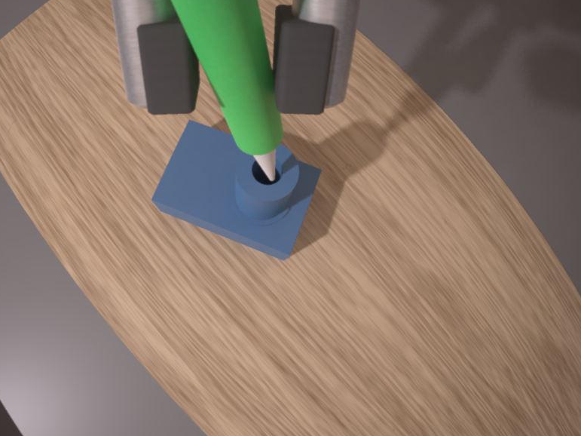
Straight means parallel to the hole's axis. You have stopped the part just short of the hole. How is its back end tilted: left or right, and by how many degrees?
Left, 12°

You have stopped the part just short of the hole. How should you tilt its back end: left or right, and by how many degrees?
Right, 12°

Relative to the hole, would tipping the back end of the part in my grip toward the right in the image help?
Yes

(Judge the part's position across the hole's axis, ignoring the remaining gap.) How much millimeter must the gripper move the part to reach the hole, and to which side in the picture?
2.1 mm to the left

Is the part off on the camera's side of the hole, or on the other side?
the camera's side

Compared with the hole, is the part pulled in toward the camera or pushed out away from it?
Pulled in

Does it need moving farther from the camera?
Yes.
